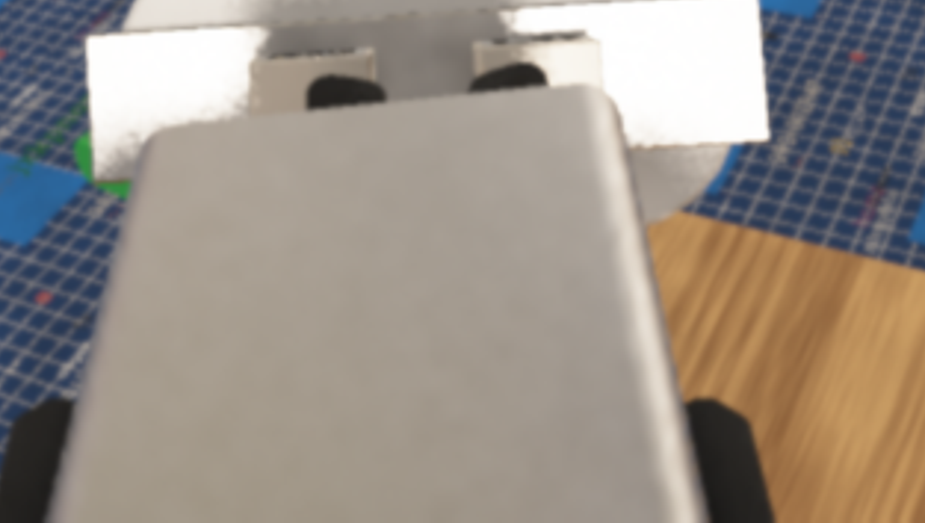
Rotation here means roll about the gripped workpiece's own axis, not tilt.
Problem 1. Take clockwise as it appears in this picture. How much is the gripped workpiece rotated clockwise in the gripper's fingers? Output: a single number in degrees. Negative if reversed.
-7
